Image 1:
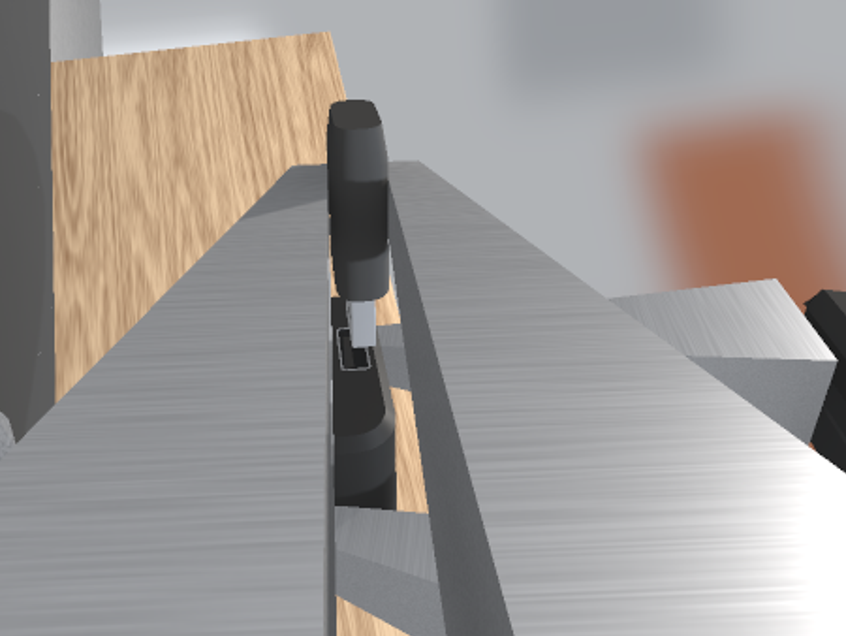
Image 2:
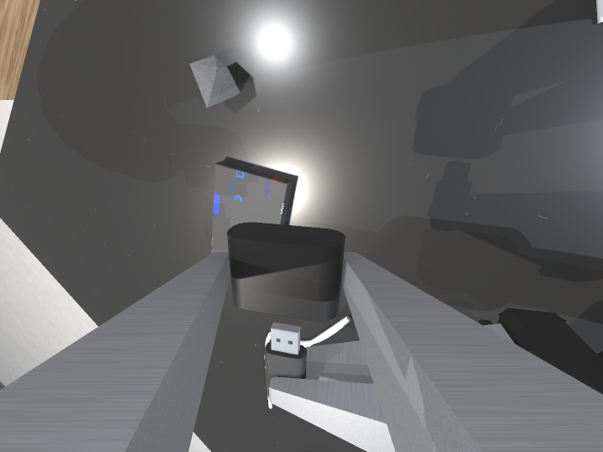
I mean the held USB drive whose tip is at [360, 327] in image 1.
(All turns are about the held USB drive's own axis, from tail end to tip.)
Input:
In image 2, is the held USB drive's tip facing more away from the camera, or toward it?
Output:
Toward

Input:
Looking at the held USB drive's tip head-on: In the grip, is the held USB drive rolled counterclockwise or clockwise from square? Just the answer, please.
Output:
Clockwise

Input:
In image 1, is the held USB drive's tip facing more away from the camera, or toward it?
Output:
Away
